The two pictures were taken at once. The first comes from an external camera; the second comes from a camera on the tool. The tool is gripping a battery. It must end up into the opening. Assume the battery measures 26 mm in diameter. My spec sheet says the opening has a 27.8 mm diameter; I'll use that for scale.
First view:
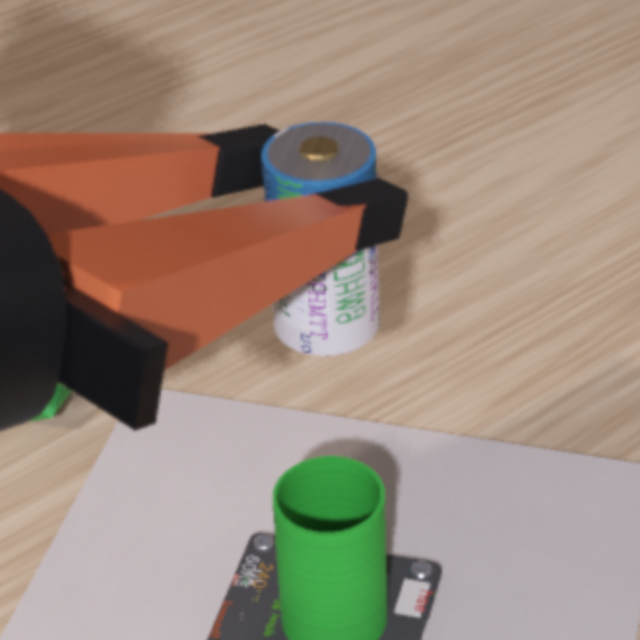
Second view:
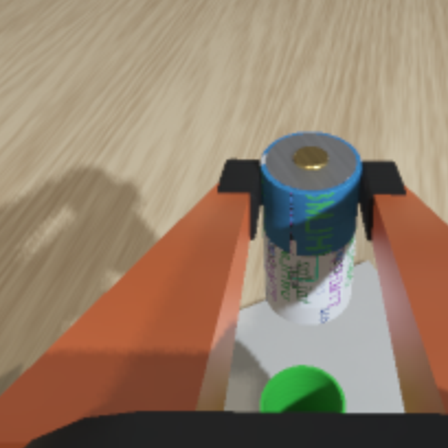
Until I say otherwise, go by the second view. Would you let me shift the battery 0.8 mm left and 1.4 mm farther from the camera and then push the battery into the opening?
Not yet. That move goes the wrong way. Shift the battery 0.8 mm left and 1.4 mm closer to the camera. Then slide it straight in.

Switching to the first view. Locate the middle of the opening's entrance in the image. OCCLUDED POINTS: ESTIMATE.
(328, 494)

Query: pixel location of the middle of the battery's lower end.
(326, 322)

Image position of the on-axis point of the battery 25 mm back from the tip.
(323, 240)

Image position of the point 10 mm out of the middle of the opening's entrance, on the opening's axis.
(327, 467)

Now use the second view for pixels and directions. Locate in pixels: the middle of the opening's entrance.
(303, 403)

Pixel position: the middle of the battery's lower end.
(307, 289)

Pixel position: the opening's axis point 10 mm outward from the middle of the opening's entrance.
(303, 387)

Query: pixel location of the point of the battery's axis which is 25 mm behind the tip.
(309, 230)

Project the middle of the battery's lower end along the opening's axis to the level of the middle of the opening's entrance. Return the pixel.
(305, 399)

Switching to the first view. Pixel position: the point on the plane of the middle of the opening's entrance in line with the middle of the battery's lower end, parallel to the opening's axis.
(334, 493)
